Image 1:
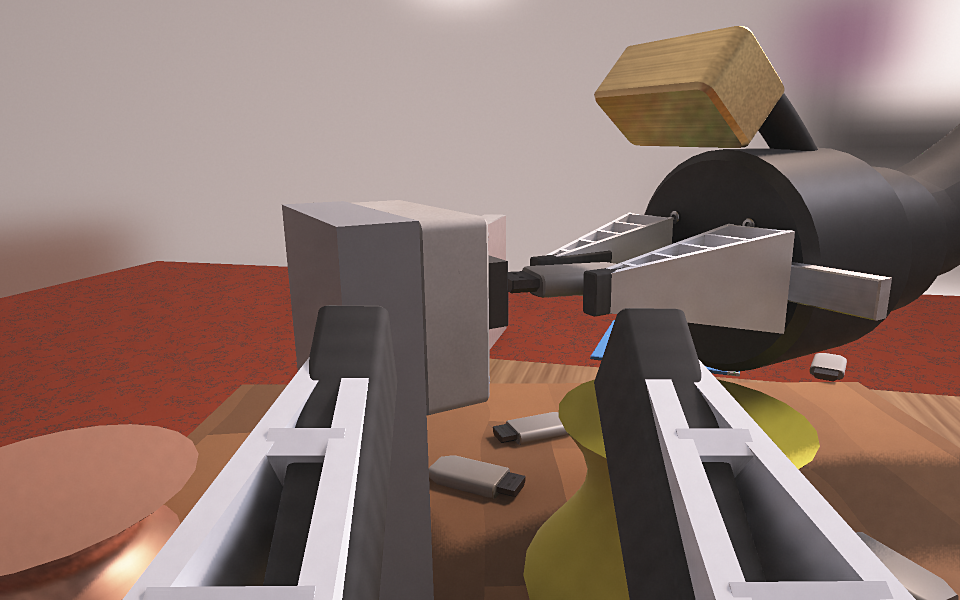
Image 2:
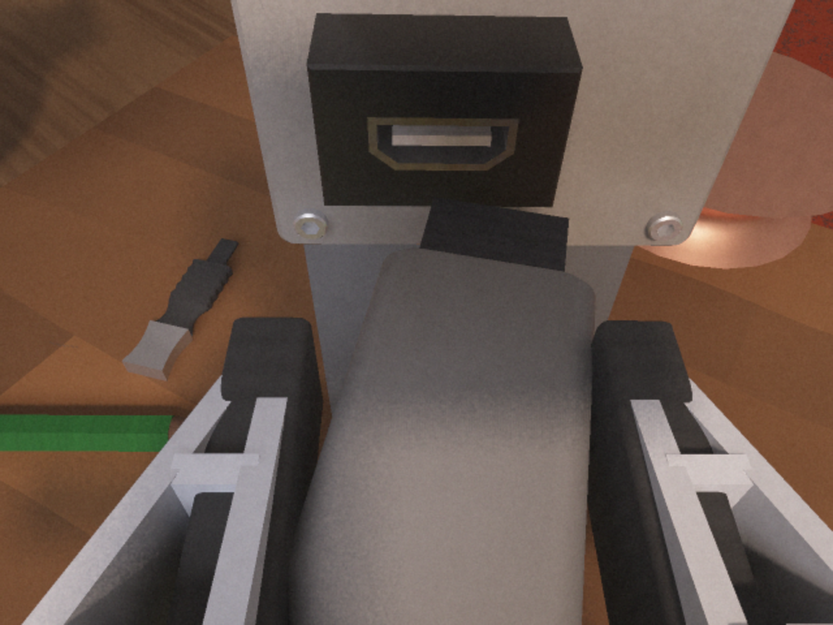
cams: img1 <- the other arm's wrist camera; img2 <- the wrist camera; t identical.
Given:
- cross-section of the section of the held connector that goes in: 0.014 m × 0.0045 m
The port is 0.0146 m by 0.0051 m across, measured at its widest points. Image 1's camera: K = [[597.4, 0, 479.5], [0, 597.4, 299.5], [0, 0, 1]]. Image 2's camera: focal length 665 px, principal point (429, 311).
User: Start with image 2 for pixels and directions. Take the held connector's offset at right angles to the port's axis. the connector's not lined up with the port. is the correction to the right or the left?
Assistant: to the left
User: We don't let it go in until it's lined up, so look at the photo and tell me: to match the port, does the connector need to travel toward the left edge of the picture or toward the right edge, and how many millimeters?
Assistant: Toward the left edge, 5 mm
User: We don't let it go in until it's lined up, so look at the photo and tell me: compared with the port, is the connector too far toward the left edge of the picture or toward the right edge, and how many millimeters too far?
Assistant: Toward the right edge, 5 mm
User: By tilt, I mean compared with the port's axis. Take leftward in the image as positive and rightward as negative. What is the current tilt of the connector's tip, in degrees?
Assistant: -12°
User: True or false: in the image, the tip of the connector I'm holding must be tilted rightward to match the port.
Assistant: False
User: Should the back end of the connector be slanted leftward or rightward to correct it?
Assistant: It should be slanted rightward.
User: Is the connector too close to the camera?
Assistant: No.
